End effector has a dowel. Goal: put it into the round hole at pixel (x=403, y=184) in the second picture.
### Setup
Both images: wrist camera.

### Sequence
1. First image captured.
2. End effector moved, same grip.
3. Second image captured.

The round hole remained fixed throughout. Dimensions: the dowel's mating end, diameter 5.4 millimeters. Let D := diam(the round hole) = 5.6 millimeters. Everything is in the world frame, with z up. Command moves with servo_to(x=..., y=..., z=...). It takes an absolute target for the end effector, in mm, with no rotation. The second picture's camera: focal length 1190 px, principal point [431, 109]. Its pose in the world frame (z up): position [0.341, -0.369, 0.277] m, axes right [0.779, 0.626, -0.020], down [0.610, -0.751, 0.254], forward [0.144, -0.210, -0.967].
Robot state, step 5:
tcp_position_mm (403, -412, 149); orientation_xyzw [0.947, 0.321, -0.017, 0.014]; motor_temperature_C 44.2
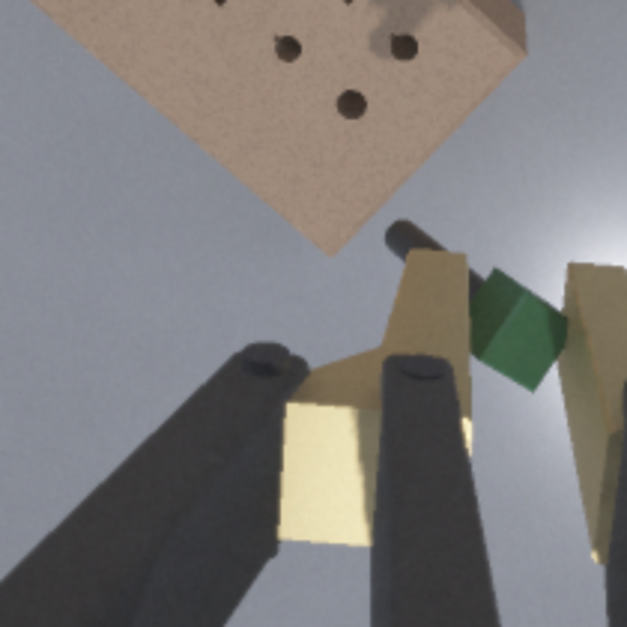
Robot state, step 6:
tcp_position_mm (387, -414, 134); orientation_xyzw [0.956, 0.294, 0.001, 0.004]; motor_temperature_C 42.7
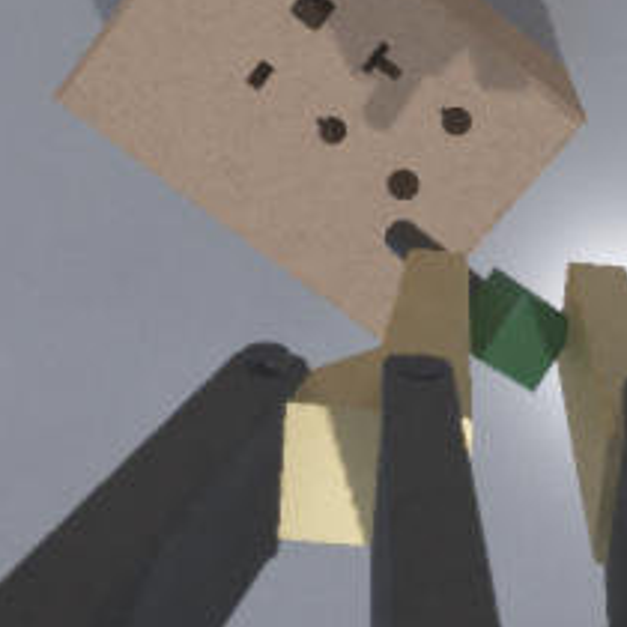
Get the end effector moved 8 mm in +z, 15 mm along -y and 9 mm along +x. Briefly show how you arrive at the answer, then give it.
Now at (387, -414, 134)
Move by (9, -15, 8)
x: 387 + 9 = 396
y: -414 - 15 = -429
z: 134 + 8 = 142
So: servo_to(x=396, y=-429, z=142)
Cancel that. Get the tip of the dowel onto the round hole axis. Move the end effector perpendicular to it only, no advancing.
servo_to(x=386, y=-414, z=134)
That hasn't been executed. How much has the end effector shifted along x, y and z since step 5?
(-16, -2, -15)
